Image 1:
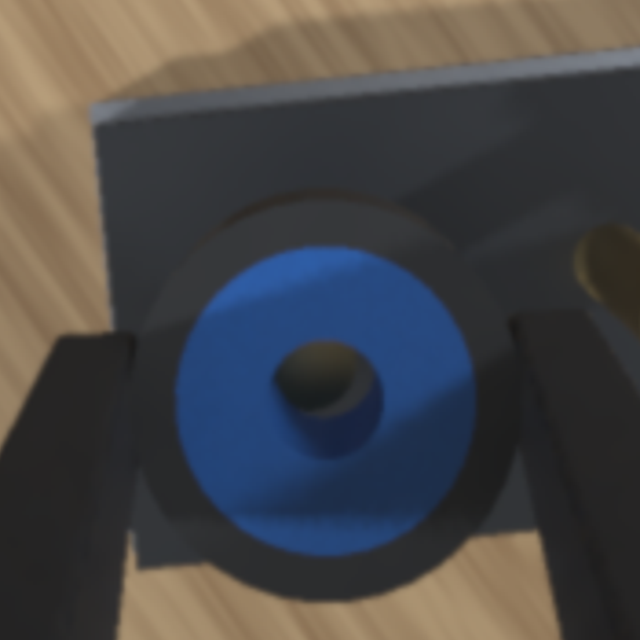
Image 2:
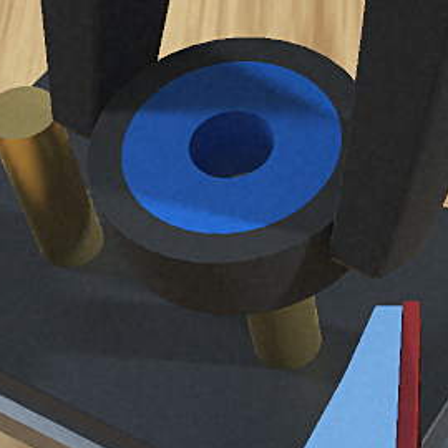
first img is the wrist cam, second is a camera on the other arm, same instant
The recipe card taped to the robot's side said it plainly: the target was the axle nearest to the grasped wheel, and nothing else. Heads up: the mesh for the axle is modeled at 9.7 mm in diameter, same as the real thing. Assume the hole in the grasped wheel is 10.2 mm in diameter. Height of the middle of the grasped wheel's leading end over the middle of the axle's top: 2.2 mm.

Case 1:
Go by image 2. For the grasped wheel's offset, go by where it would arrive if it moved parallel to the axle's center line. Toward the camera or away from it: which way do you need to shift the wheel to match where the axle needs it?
Toward
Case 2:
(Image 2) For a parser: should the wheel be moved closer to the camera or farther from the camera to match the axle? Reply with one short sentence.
It should be moved closer to the camera.
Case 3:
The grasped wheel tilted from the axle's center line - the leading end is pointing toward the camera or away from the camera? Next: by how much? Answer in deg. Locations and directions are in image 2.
away, 1.9 deg
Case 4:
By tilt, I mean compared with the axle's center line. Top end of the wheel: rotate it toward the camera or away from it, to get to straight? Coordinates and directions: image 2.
Away
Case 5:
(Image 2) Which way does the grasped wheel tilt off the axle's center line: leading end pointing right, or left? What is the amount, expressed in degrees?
right, 2.2 deg
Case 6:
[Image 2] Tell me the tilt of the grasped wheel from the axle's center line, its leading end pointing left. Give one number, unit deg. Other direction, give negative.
-2.2
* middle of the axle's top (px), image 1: (308, 362)
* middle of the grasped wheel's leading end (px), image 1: (323, 363)
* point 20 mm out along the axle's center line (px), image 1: (307, 442)
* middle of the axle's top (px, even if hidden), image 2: (263, 217)
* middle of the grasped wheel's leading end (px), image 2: (248, 204)
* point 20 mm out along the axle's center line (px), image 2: (240, 105)
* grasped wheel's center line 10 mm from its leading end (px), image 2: (233, 152)
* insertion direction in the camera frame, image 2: [0.01, 0.53, 0.85]
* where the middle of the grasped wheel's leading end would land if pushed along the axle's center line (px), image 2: (250, 215)
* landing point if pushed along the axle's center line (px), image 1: (323, 356)
